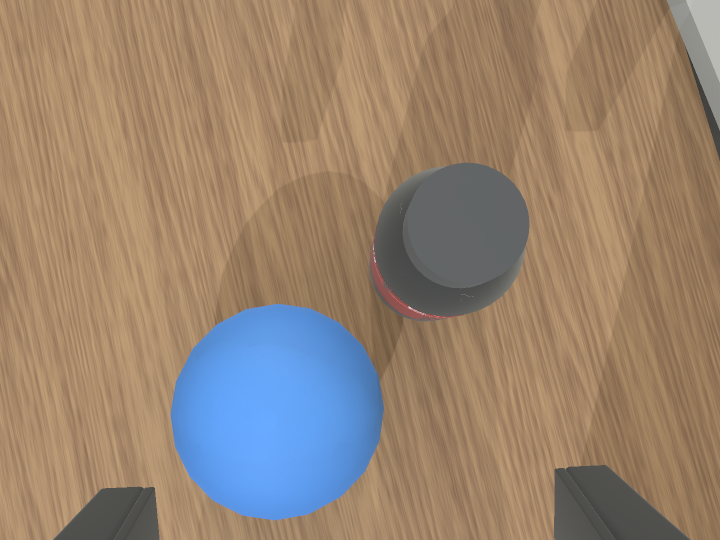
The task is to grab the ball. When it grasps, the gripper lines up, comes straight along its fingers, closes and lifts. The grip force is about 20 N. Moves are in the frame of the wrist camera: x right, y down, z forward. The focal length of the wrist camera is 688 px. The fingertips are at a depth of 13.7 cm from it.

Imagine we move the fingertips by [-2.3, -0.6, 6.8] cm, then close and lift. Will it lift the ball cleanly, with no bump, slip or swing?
Yes.

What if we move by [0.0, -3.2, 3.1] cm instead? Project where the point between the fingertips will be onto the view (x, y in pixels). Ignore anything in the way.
[357, 335]

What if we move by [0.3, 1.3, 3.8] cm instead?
[370, 510]

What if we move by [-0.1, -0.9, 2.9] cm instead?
[355, 430]
